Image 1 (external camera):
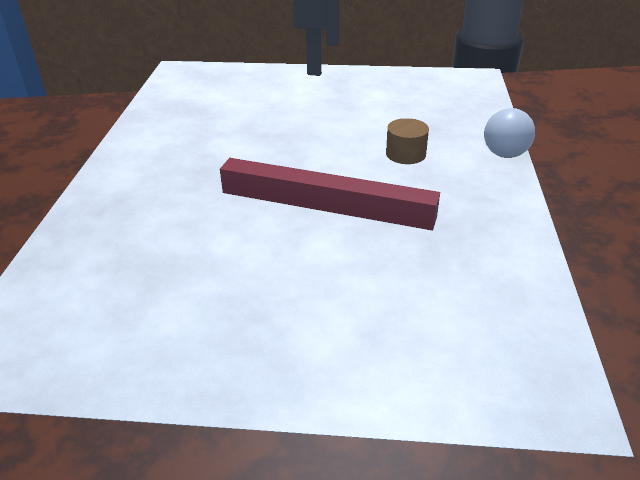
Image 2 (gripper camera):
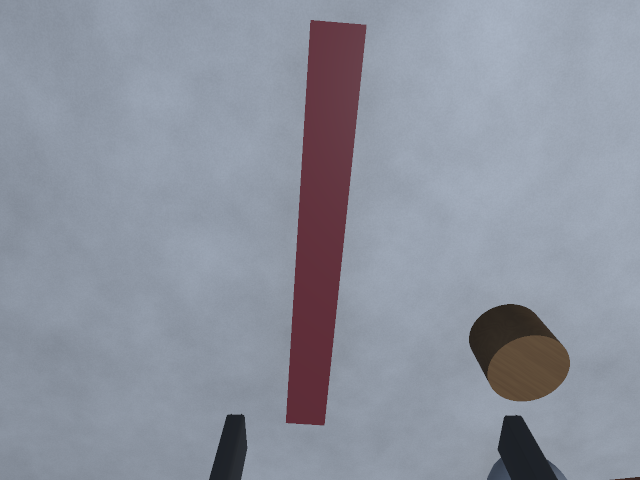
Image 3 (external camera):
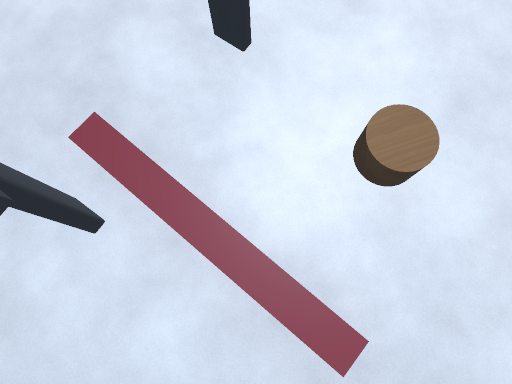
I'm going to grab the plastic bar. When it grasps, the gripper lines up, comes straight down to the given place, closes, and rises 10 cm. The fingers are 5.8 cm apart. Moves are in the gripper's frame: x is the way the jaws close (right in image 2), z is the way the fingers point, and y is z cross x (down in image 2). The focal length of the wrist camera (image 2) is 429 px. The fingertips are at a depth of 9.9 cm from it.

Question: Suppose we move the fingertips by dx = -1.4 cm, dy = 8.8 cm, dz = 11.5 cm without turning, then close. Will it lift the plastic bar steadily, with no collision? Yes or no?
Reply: Yes

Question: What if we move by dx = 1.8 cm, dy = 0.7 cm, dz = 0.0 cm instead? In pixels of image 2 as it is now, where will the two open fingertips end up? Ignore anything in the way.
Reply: [324, 452] and [570, 453]
